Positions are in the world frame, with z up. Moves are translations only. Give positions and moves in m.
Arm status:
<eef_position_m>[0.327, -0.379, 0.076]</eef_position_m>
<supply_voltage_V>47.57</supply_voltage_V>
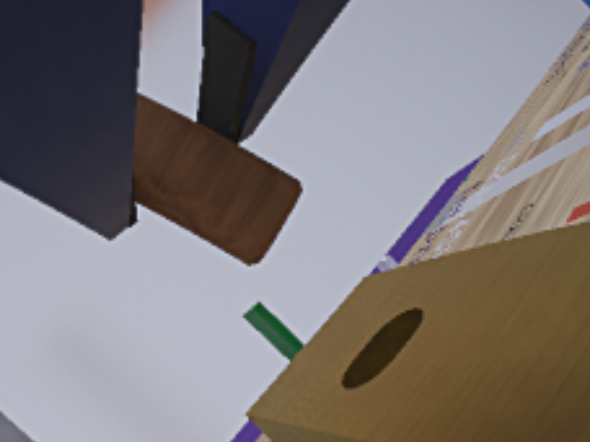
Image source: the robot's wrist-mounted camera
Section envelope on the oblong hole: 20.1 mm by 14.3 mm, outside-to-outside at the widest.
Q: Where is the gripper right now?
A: [0.327, -0.379, 0.076]
